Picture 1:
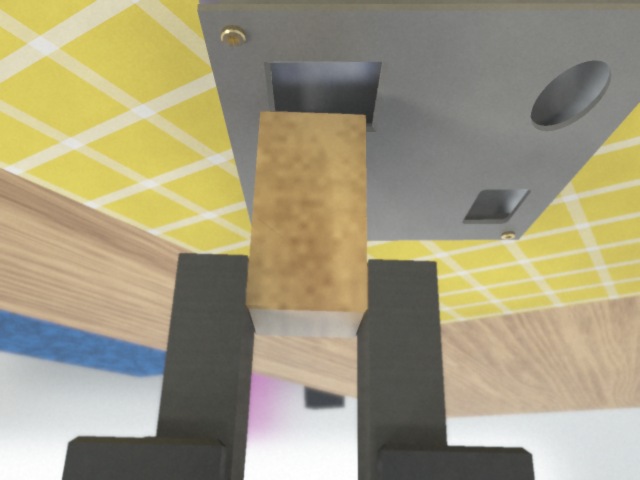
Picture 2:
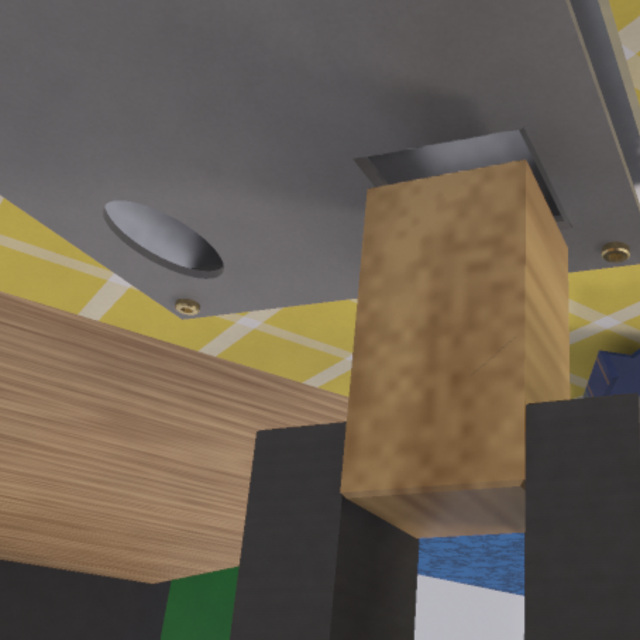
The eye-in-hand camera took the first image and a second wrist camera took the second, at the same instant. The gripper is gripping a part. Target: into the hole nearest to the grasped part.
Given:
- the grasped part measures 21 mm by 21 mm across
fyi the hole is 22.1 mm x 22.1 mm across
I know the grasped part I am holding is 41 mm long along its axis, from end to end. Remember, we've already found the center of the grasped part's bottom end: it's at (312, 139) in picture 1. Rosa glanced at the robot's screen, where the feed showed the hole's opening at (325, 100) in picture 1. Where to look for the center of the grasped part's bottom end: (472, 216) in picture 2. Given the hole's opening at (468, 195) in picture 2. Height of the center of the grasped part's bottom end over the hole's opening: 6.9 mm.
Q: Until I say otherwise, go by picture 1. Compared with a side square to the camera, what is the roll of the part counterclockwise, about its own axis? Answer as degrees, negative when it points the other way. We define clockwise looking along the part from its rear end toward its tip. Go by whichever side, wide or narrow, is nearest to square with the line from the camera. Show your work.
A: Across its tip, its midline runs from (266, 138) to (358, 141)
Square to the camera, that would run from (266, 138) to (358, 141)
So it's rolled about 0°
Final answer: 0

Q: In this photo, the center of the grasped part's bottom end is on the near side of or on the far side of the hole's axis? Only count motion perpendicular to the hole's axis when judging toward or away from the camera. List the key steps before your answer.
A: Picture 1: tip at (312, 139), hole at (325, 100)
Picture 2: tip at (472, 216), hole at (468, 195)
Let g be the gap along the axis, d the offset away from picture 1's camera, and s the offset to the right in picture 1
s ≈ -3.0 mm
In picture 1 it looks 8.3 mm out along the axis: 0.8 g + 0.6 d + 0.01 s = 8.3
In picture 2 it looks 2.8 mm out along the axis: 0.83 g - 0.51 d + 0.23 s = 2.8
Solving: g = 7.0 mm, d = 4.5 mm
Final answer: far side

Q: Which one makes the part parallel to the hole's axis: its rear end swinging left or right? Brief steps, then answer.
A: Tip at (312, 139)
30 mm back along its center line: (307, 270)
If it were straight, that would be at (313, 270)
The difference has a component of 5.4 px left
At about 5.1 px/mm, that's 5.4 / 5.1 = 1.1 mm
Its rear end leans asin(1.1 / 30) = 2° that way, so its tip points right
Final answer: right
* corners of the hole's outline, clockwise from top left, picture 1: (269, 65), (383, 65), (372, 129), (276, 129)
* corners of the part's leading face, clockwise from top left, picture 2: (373, 187), (523, 159), (563, 243), (431, 263)
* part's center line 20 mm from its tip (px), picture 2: (468, 352)
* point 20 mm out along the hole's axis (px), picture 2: (458, 321)
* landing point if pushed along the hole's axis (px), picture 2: (475, 173)
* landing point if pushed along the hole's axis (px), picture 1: (311, 113)
